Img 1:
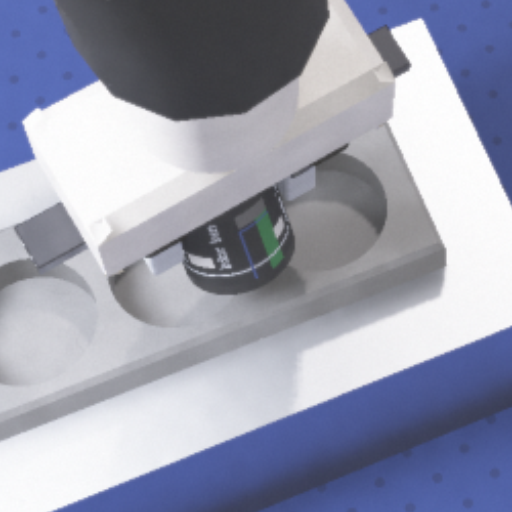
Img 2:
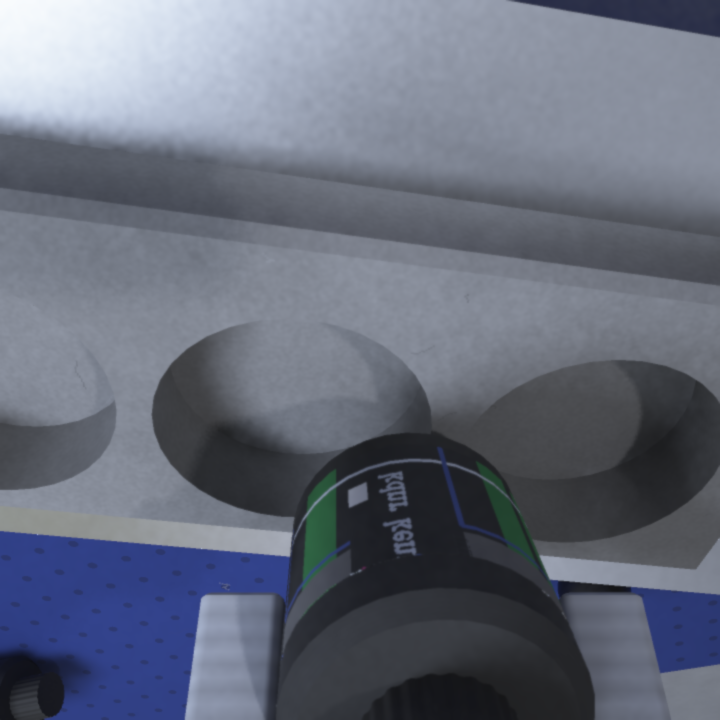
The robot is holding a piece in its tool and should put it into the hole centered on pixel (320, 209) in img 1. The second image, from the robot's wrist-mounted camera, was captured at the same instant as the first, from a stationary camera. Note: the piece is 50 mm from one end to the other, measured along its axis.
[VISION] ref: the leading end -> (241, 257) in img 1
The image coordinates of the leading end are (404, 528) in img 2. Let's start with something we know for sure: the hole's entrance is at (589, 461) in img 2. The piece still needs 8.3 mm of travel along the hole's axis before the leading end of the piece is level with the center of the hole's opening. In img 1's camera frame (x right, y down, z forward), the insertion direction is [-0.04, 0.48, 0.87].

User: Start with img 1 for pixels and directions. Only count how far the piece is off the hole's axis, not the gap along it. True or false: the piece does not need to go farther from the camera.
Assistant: False
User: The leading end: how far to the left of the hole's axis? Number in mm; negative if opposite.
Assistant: +25
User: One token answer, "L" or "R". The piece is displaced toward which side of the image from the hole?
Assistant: L
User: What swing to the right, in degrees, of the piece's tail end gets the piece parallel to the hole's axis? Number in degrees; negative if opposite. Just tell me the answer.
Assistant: +5
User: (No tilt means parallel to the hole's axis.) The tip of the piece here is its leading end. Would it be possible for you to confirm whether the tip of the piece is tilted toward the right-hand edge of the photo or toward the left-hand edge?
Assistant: It is tilted toward the right-hand edge.
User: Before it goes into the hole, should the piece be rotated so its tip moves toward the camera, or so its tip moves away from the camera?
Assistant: It should be rotated so its tip moves away from the camera.
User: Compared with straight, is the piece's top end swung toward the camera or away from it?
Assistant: The top end is swung away from the camera.
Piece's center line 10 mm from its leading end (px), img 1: (233, 233)
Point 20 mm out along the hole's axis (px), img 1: (314, 179)
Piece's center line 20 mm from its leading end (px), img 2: (419, 617)
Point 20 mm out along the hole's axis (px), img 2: (626, 576)
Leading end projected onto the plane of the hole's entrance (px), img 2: (401, 484)
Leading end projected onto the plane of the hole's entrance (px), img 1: (244, 269)
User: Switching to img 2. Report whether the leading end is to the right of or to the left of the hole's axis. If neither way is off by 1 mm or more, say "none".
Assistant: Left
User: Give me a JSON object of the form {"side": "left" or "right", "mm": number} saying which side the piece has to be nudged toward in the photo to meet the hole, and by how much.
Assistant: {"side": "right", "mm": 28}
